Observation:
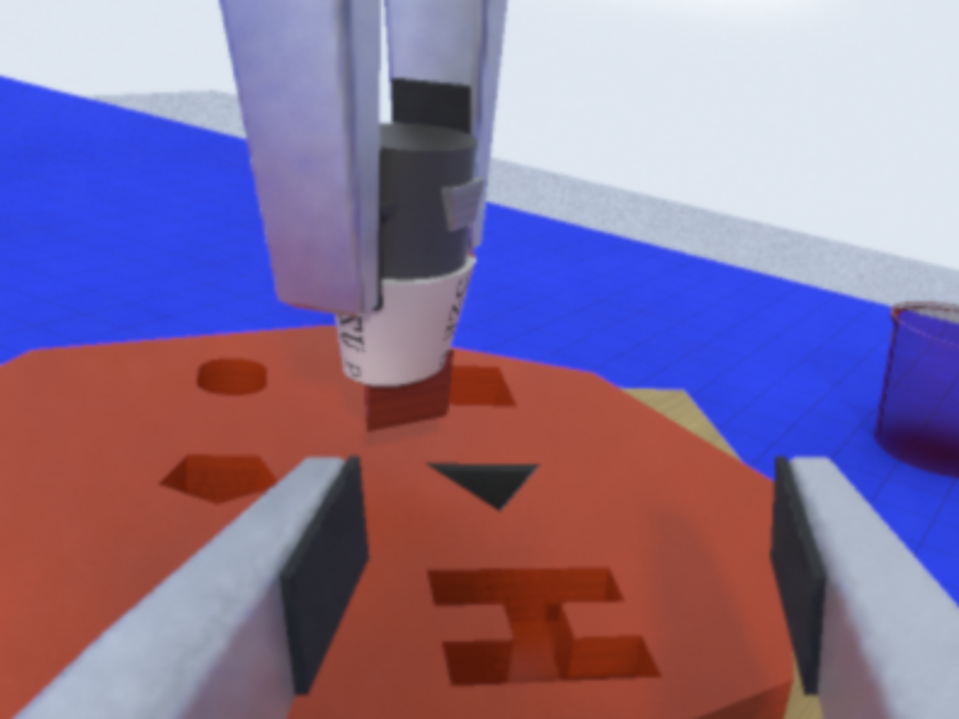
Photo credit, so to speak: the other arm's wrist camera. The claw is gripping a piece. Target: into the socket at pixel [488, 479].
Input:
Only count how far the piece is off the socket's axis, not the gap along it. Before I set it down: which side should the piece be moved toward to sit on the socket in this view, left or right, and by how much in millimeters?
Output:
Right, 18.8 millimeters

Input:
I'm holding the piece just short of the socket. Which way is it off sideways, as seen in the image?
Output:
Left.

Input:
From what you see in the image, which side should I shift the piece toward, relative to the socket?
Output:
The right

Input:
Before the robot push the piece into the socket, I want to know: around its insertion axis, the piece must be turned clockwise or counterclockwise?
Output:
Counterclockwise

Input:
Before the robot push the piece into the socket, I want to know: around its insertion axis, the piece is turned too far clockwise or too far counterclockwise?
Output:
Too far clockwise
